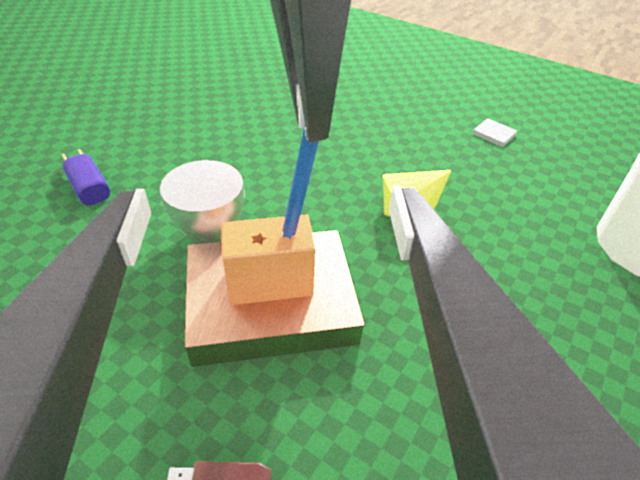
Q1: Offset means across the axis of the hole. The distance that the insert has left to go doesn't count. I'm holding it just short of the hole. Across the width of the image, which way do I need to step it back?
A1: To the left.

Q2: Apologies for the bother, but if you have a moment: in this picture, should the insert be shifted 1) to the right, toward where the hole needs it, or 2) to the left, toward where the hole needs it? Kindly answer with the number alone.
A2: 2

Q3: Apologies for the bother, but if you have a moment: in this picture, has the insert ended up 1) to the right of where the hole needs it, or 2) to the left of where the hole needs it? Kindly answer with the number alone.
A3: 1

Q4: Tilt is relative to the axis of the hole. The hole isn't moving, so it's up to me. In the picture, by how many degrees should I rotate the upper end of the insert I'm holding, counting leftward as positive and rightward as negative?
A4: 9°

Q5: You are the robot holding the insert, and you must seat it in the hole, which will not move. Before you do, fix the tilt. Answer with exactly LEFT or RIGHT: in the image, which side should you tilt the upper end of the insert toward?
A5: LEFT

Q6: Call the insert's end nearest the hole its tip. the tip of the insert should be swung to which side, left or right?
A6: right

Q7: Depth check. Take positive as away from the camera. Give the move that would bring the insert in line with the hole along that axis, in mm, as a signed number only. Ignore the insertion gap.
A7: -1

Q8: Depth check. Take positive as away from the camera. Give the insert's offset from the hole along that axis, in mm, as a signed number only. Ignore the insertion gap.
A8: +1

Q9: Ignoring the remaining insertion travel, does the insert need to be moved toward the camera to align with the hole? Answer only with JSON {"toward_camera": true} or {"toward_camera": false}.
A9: {"toward_camera": true}

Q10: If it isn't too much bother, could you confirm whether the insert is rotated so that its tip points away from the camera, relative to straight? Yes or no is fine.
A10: Yes

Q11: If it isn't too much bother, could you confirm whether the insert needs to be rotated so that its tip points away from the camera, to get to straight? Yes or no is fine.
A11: No
